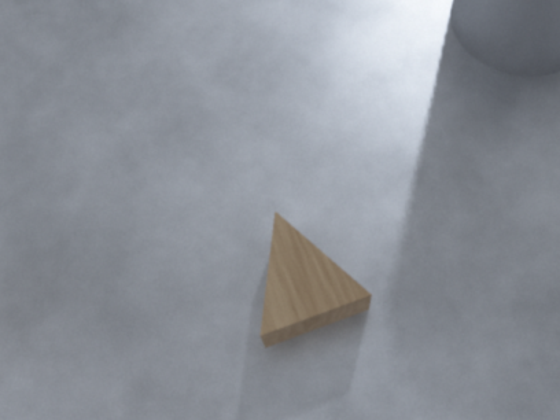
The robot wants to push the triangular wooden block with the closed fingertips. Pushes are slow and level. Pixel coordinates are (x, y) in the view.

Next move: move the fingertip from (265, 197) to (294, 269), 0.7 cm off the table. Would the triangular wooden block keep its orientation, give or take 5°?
Yes
